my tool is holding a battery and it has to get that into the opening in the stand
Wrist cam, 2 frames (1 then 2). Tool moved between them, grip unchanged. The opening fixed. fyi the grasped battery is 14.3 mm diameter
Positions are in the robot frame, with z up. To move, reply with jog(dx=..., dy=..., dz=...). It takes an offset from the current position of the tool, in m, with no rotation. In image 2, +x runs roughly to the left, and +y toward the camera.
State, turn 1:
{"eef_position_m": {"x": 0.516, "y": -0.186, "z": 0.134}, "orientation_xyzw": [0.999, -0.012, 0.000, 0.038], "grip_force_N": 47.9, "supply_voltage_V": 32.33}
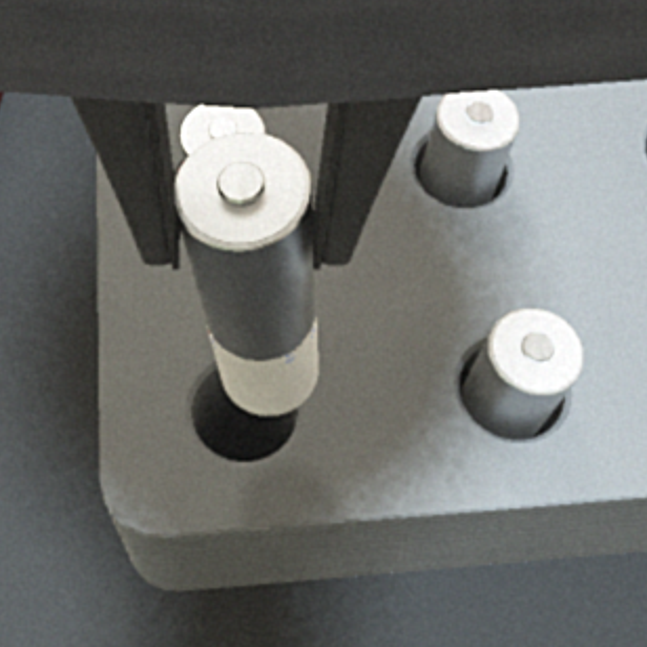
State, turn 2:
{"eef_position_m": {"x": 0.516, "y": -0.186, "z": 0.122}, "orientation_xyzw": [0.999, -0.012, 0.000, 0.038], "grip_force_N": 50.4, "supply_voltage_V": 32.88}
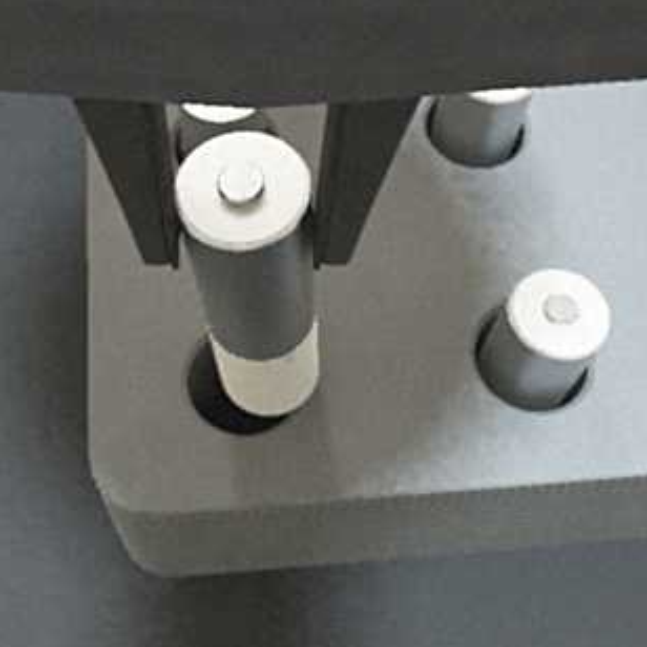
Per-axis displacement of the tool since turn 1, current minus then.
{"x": 0.000, "y": 0.000, "z": -0.012}
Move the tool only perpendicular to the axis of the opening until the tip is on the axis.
jog(dx=0.004, dy=0.000, dz=0.000)
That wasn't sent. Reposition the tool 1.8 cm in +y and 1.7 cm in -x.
jog(dx=-0.017, dy=0.018, dz=0.000)
